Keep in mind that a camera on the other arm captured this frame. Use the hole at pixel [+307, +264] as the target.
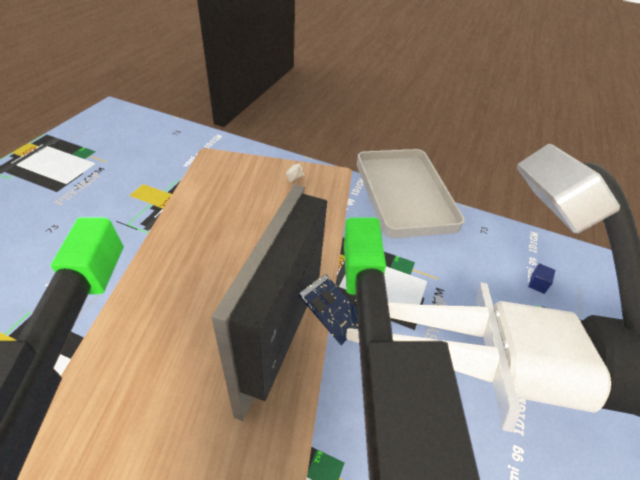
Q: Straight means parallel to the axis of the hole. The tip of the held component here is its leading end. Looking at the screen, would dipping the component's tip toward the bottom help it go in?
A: Yes
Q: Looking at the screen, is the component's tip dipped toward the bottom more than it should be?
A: No
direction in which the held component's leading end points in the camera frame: [-0.65, -0.74, 0.14]
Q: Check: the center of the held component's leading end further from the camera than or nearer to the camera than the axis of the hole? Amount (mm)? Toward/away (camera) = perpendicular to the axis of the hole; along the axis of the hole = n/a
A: Hard to tell from this view: somewhere between 19 mm nearer and 2 mm nearer. I'd look again from closer, or from another side.
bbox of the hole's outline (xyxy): [298, 245, 316, 285]
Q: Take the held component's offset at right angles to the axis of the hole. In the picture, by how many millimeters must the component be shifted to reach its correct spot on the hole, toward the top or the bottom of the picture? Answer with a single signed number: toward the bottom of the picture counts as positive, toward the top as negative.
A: -12 mm
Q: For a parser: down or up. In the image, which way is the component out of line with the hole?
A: down
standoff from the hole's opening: 8 mm
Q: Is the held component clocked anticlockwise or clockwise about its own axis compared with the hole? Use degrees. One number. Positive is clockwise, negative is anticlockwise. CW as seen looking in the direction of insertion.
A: +19
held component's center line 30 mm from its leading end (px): (339, 314)
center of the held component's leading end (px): (312, 283)
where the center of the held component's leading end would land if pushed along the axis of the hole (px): (301, 280)
